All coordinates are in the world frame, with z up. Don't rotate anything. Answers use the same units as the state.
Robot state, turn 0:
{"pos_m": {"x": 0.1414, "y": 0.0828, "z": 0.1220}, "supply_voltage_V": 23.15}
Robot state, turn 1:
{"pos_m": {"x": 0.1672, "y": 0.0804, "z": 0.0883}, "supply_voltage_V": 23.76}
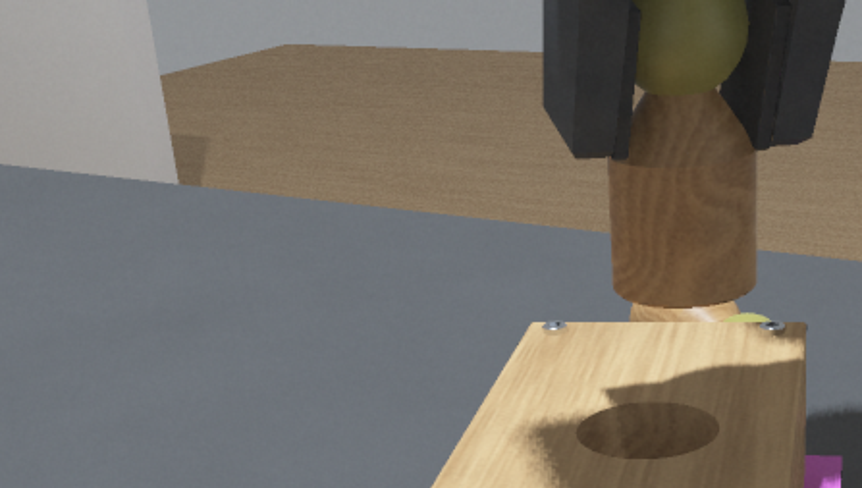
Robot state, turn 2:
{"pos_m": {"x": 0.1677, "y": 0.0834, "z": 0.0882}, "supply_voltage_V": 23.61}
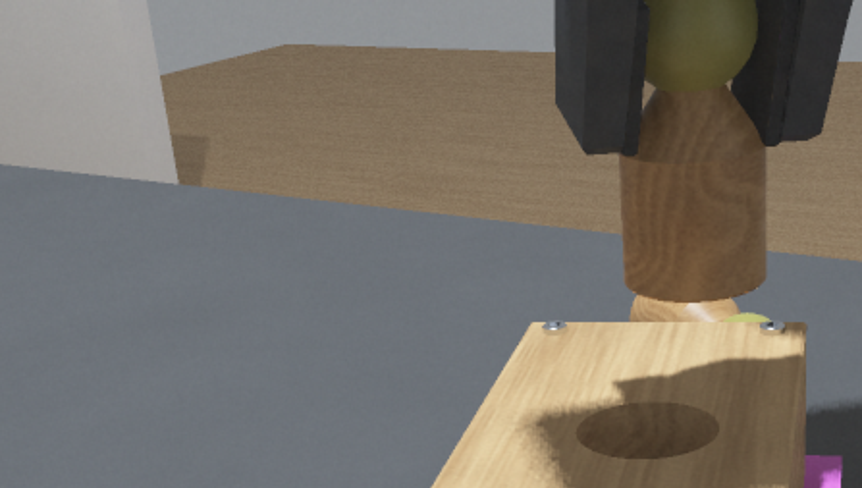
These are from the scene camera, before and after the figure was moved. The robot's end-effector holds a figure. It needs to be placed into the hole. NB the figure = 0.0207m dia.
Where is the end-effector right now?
{"x": 0.1677, "y": 0.0834, "z": 0.0882}
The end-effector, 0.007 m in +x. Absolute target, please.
{"x": 0.1747, "y": 0.0834, "z": 0.0882}
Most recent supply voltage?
23.61 V
